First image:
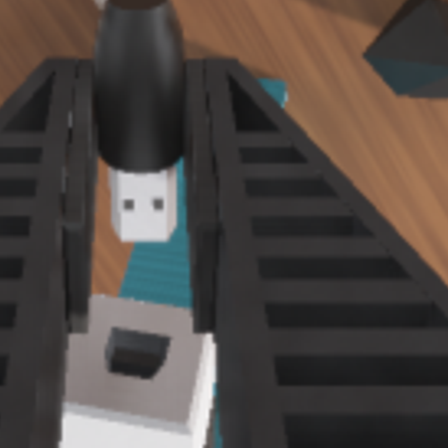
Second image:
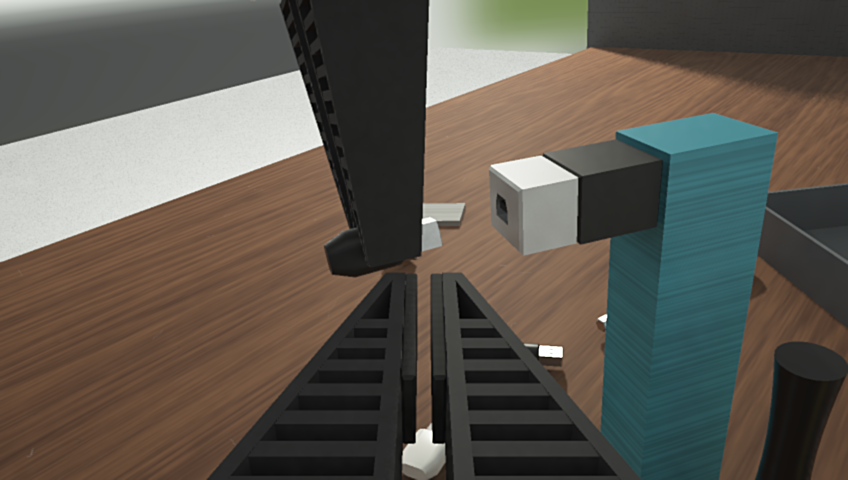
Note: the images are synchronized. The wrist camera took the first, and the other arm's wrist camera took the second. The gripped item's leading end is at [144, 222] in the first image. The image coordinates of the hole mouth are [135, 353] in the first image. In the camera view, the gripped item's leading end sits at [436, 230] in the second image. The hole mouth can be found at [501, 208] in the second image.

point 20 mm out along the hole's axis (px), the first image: [135, 240]
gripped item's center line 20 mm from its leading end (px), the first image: [140, 85]
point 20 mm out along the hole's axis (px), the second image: [437, 221]
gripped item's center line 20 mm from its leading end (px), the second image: [369, 248]
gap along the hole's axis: 20 mm
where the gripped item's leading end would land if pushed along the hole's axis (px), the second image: [501, 216]
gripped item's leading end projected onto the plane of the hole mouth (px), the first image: [144, 336]
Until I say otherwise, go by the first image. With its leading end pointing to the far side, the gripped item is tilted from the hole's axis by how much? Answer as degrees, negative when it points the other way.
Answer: -3
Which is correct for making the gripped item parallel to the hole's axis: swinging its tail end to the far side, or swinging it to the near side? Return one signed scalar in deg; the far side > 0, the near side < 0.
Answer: -3
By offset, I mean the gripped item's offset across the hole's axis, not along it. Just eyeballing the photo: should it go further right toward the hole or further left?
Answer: It should go further left.
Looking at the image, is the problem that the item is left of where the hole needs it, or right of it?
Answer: It's right of it.
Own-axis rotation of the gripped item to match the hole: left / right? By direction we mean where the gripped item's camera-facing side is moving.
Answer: left
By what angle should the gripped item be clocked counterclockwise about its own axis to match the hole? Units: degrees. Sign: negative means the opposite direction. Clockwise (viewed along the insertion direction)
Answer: -12
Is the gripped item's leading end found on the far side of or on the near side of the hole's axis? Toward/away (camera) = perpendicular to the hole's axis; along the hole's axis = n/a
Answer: far side
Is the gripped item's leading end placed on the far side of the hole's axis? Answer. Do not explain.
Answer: yes
